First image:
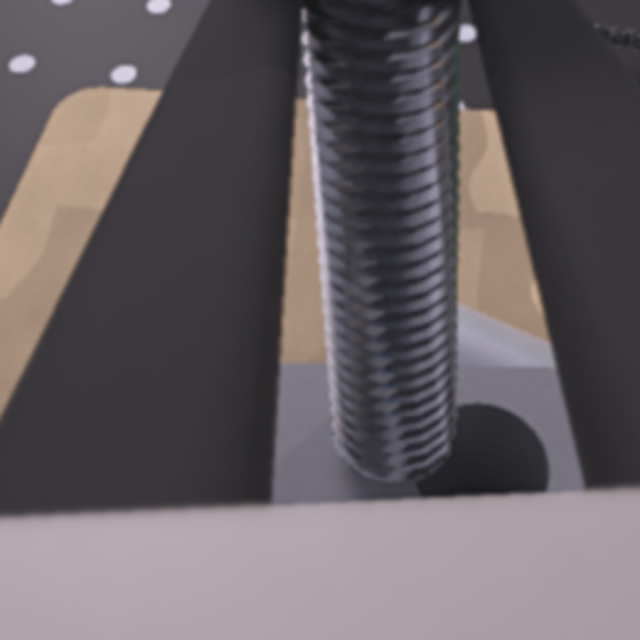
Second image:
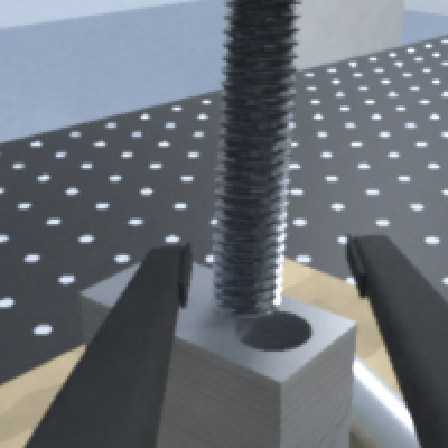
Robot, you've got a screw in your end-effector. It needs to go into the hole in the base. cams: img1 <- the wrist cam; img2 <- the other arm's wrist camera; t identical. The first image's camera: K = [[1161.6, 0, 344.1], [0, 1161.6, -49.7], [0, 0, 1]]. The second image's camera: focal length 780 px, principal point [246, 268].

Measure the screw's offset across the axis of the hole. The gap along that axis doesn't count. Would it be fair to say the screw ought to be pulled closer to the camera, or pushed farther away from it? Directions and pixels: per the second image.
pulled
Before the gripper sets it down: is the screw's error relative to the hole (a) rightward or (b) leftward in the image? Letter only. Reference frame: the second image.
b
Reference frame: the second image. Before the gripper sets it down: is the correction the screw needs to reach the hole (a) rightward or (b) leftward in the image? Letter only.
a
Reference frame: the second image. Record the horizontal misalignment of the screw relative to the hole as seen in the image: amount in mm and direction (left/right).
7.9 mm left
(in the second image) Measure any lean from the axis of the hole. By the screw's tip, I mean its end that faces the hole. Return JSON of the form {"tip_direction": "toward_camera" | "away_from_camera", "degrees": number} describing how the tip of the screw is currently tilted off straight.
{"tip_direction": "toward_camera", "degrees": 4}
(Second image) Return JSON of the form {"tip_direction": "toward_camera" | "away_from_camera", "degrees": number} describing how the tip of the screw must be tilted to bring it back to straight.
{"tip_direction": "away_from_camera", "degrees": 4}
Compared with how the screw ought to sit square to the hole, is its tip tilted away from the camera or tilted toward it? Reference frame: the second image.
Toward it
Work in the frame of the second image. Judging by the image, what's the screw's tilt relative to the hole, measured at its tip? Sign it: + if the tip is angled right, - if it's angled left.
-3°
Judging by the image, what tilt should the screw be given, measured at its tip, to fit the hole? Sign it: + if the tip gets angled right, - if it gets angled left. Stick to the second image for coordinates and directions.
3°
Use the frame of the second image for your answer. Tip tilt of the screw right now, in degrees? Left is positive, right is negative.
+3°
